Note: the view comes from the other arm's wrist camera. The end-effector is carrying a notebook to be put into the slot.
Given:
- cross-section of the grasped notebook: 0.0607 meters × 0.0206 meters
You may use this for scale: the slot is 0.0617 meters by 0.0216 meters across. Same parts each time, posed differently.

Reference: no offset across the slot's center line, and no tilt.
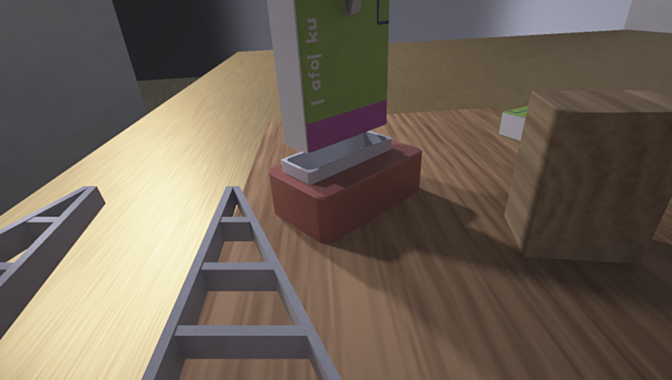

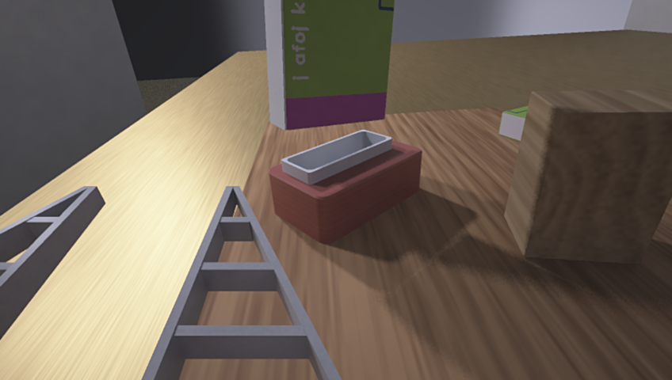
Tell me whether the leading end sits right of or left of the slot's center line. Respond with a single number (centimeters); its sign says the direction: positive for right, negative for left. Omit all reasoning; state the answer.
-0.4
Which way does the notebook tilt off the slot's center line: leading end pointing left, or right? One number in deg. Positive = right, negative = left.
-4
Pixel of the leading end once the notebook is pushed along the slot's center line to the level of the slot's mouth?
(332, 151)

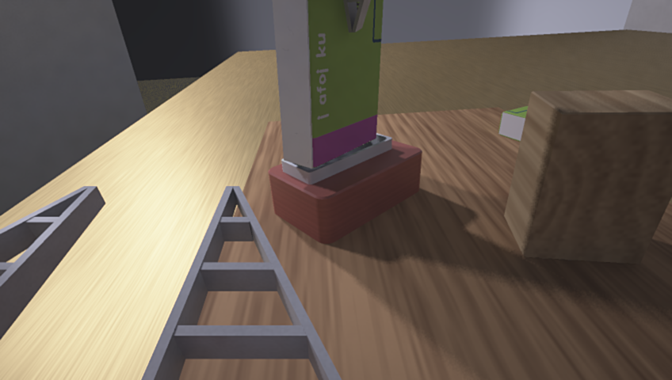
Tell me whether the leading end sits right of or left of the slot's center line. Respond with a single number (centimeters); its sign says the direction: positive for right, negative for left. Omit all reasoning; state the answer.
-0.3
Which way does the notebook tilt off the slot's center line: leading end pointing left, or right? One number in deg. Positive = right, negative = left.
-3
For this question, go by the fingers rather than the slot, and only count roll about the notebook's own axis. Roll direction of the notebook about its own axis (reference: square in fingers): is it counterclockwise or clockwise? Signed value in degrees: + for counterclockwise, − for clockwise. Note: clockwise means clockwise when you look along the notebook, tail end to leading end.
0
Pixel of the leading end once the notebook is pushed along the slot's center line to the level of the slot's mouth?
(334, 151)

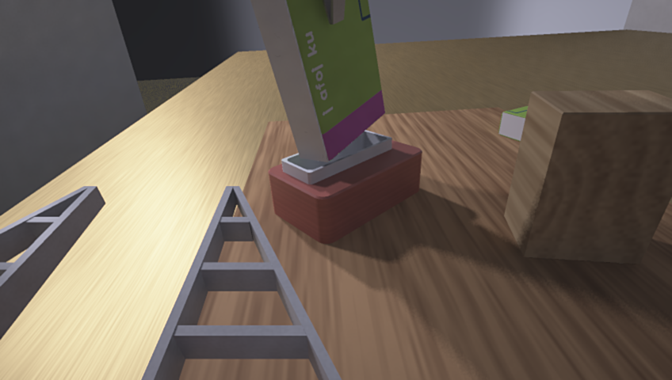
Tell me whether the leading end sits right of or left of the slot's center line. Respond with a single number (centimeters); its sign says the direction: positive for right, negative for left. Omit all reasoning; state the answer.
0.4
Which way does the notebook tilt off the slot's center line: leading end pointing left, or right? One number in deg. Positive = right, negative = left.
10
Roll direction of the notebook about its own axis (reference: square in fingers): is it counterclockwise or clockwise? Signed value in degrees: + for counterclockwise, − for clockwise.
22
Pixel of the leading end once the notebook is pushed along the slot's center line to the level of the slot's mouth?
(346, 146)

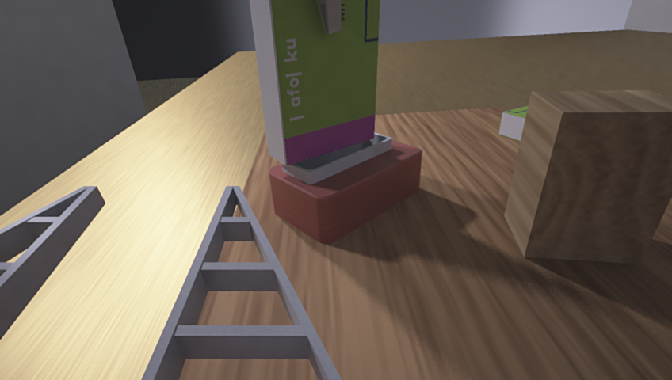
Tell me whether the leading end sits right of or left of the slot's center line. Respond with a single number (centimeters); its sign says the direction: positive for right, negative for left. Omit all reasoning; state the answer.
-0.9
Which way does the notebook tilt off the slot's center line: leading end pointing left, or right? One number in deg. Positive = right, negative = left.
-2
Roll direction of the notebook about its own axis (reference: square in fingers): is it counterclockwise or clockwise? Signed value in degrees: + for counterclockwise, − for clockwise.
11
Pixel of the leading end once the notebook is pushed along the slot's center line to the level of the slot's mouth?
(324, 148)

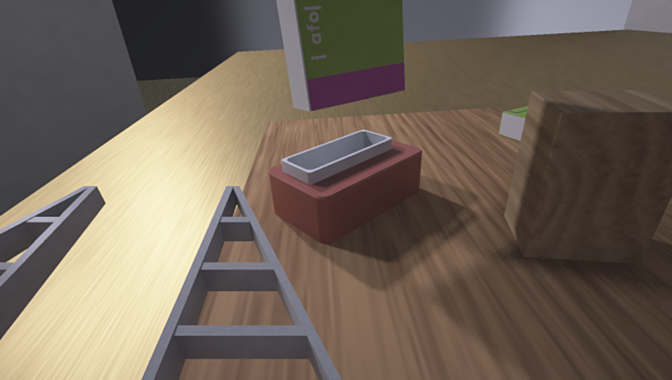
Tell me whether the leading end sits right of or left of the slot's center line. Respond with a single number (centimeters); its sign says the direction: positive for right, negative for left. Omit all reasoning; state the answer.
0.7
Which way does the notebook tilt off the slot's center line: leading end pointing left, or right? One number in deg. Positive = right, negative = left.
4
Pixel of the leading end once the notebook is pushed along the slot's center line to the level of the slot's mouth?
(352, 145)

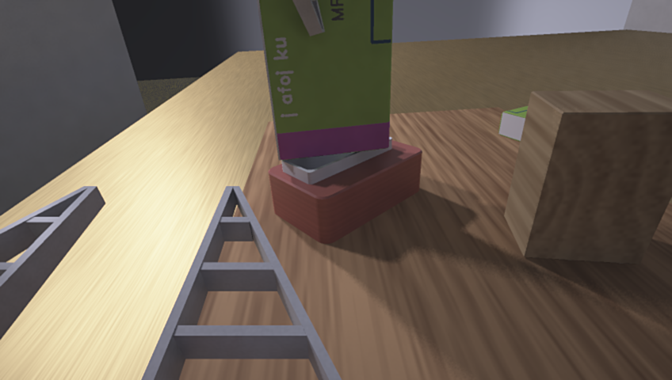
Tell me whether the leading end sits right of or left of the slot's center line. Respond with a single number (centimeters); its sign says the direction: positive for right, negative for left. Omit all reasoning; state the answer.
-0.4
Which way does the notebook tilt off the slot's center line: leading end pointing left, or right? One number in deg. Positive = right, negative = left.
0
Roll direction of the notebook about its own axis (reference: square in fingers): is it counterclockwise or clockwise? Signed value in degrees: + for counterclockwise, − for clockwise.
24
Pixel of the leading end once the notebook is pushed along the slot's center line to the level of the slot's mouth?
(332, 150)

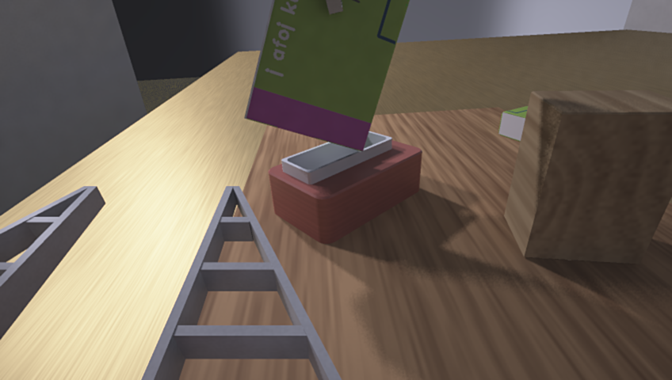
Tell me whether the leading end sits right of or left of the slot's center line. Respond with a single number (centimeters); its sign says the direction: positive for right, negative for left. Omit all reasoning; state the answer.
-1.9
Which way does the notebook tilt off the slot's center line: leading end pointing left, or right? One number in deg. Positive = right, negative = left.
-20
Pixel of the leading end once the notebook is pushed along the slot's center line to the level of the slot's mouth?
(306, 160)
